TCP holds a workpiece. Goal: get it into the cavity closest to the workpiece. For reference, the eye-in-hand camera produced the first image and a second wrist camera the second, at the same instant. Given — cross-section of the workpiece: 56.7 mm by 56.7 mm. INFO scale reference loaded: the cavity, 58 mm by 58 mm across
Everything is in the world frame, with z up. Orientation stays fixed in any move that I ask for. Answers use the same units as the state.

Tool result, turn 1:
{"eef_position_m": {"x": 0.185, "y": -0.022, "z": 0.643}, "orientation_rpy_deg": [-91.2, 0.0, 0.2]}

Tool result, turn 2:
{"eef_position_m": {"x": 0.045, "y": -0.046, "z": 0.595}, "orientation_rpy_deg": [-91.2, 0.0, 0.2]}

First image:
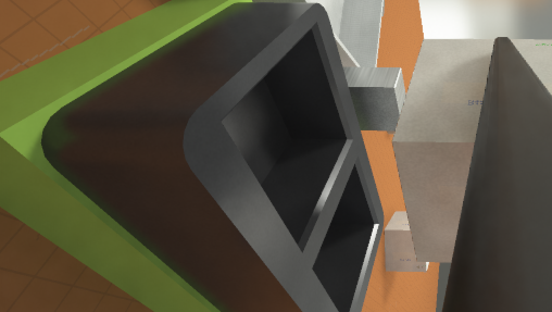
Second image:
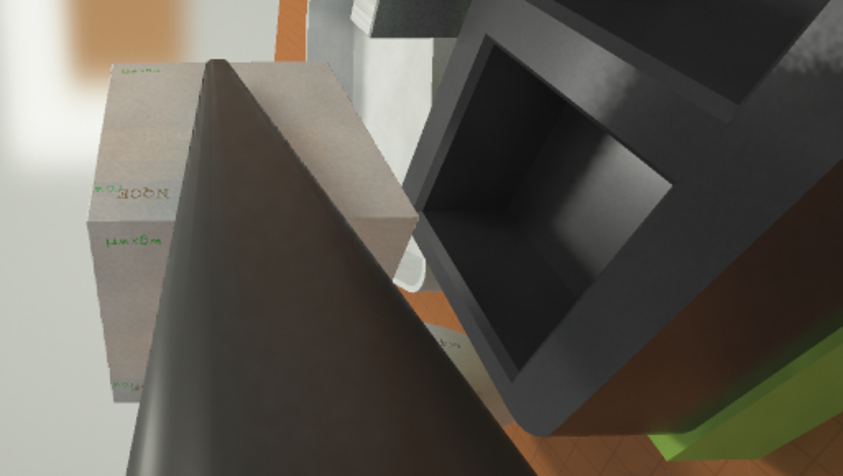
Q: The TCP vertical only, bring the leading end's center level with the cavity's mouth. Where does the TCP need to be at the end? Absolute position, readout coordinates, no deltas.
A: {"x": 0.045, "y": -0.046, "z": 0.552}
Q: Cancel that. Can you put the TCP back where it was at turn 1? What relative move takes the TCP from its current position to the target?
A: {"x": 0.140, "y": 0.024, "z": 0.048}
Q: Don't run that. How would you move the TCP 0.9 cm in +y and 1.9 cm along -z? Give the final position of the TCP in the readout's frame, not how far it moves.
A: {"x": 0.045, "y": -0.037, "z": 0.576}
